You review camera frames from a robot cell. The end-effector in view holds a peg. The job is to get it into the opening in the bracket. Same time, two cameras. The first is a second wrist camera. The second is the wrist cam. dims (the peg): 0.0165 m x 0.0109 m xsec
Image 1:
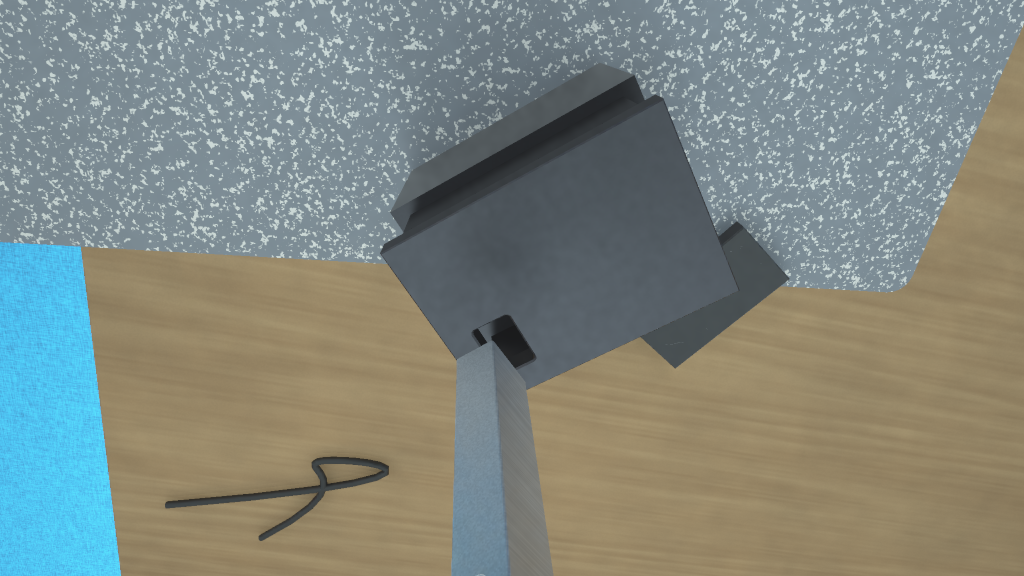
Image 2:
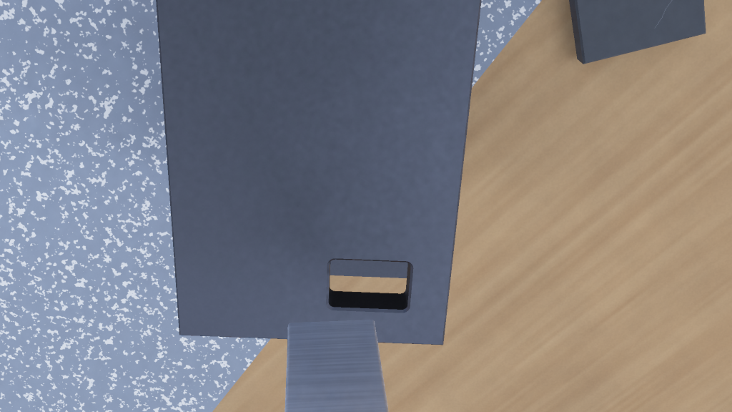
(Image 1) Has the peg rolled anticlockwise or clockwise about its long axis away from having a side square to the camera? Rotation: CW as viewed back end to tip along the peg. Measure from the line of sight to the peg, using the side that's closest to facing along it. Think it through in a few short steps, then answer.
Across its tip, its midline runs from (475, 378) to (507, 361)
Square to the camera, that would run from (472, 371) to (510, 369)
So it's rolled about 29° anticlockwise
Final answer: Anticlockwise

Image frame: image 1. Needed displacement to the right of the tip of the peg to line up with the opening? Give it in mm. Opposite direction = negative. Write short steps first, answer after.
Tip at (491, 370), opening at (504, 346)
Gap along the axis ≈ 21.7 mm
Pushed straight in, it lands at (491, 327)
Its miss has a component of 12.6 px to the left
Scale that way ≈ 3.38 px/mm
Offset = 12.6 / 3.38 = 3.7 mm
Final answer: 3.7

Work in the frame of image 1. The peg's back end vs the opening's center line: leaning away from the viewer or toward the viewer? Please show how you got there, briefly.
Tip at (491, 370)
50 mm back along its center line: (502, 546)
If it were straight, that would be at (493, 535)
The difference has a component of 12.2 px away from the viewer
At about 3.94 px/mm, that's 12.2 / 3.94 = 3.1 mm
Its back end leans asin(3.1 / 50) = 4° that way, so its tip points toward the viewer
Final answer: Away

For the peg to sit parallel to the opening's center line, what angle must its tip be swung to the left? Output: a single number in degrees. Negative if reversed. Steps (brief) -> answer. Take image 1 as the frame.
Tip at (491, 370)
50 mm back along its center line: (502, 546)
If it were straight, that would be at (493, 535)
The difference has a component of 9.5 px to the right
At about 5.69 px/mm, that's 9.5 / 5.69 = 1.7 mm
Its back end leans asin(1.7 / 50) = 2° that way, so its tip points to the left
Final answer: -2

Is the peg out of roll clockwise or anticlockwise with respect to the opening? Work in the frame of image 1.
Anticlockwise

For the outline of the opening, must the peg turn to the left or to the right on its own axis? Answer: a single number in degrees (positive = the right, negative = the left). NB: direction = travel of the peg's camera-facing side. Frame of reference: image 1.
3

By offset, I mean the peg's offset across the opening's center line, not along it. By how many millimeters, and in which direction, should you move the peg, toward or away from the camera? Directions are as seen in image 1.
6.5 mm away from the camera
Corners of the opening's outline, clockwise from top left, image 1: (471, 332), (507, 314), (536, 359), (500, 375)
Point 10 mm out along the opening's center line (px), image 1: (505, 365)
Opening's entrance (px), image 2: (369, 286)
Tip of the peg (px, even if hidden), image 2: (331, 343)
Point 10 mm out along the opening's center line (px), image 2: (369, 310)
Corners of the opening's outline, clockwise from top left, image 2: (329, 260), (411, 263), (407, 311), (328, 308)
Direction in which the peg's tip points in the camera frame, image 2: [-0.07, -0.42, 0.90]
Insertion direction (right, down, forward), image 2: [0.00, -0.42, 0.91]
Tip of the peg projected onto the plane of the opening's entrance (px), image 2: (335, 286)
